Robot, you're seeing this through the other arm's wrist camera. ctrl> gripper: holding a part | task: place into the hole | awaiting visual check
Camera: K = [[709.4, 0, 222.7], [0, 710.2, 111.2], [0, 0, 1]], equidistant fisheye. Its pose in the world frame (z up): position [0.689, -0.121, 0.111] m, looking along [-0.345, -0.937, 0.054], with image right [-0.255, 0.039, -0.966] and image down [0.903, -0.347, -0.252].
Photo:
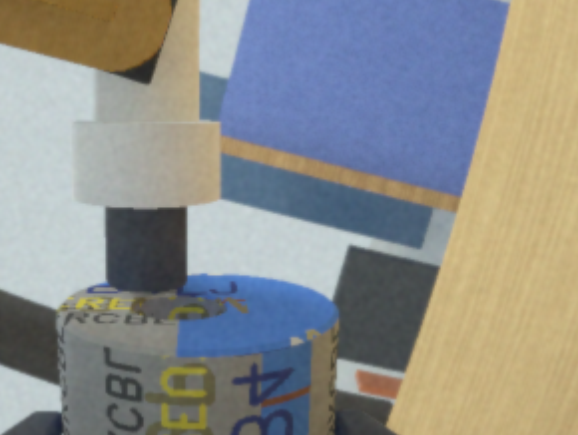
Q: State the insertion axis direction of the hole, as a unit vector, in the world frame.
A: [0.90, -0.35, -0.25]

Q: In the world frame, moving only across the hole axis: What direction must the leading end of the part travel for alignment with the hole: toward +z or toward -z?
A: -z

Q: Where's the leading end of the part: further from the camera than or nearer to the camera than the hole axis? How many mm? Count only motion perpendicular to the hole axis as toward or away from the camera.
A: Further, 14 mm

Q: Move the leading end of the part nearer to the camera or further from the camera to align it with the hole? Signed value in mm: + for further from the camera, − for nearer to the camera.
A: -14

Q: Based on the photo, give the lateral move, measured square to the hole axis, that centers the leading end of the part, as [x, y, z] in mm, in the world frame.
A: [3.1, 12.9, -7.1]
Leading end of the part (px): [146, 282]
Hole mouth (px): [180, 305]
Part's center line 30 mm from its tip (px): [145, 108]
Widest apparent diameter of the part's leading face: 77 px
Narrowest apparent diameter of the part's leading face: 19 px
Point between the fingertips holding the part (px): [172, 37]
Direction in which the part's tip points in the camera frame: [0.00, 1.00, 0.01]

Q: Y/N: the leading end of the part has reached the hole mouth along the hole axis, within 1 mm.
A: Yes
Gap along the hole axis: 0 mm
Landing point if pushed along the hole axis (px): [146, 283]
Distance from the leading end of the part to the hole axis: 15 mm
